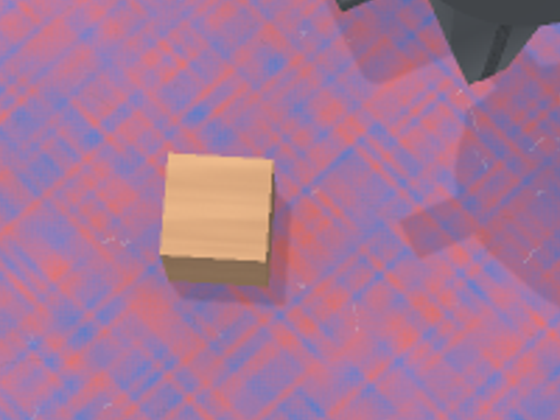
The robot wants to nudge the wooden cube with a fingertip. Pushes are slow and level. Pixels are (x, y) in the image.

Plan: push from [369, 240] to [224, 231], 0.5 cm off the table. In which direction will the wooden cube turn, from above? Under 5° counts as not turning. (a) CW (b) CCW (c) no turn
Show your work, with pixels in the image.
In the image, it goes mostly left.
The center of mass is at [219, 221]. Projected to the push's height, it's at [221, 231].
The push's line passes through the center of mass.
Pushing left, through the center of mass, slides it with almost no turn.
Answer: c
